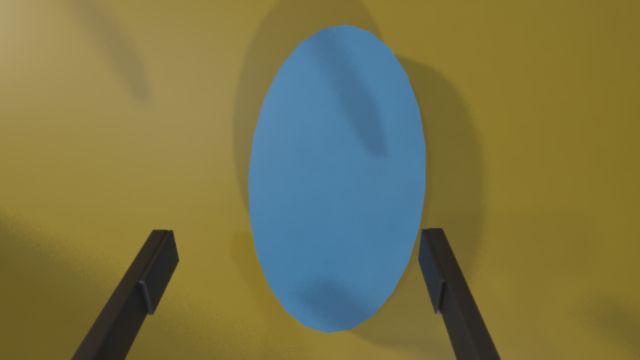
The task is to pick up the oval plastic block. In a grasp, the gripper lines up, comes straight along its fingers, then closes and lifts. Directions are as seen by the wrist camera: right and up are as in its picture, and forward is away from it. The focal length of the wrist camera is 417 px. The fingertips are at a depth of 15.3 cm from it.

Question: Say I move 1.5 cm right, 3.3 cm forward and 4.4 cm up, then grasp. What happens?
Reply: It's held firmly, and lifts cleanly.

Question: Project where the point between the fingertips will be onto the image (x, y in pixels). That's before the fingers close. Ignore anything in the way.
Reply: (334, 135)

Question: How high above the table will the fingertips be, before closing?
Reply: 1.5 cm

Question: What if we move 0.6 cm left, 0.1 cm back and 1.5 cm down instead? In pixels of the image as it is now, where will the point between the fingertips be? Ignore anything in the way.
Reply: (281, 285)

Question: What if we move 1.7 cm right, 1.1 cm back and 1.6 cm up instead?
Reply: (346, 203)

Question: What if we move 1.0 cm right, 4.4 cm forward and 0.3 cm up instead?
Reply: (322, 223)

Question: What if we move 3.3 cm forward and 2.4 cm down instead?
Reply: (301, 287)

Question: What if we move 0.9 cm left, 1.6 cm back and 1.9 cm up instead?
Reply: (266, 193)

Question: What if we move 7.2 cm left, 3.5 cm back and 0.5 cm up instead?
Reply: (35, 245)

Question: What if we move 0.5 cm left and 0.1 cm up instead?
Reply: (283, 241)

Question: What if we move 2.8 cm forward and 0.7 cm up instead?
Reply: (301, 218)
